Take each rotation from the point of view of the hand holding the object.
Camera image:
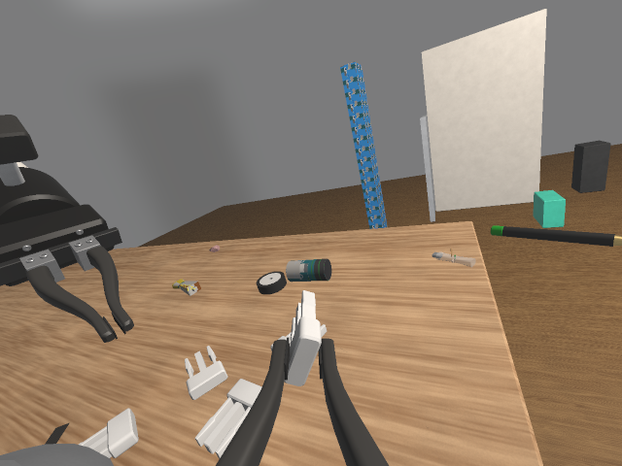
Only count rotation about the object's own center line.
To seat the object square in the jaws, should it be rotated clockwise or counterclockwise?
counterclockwise
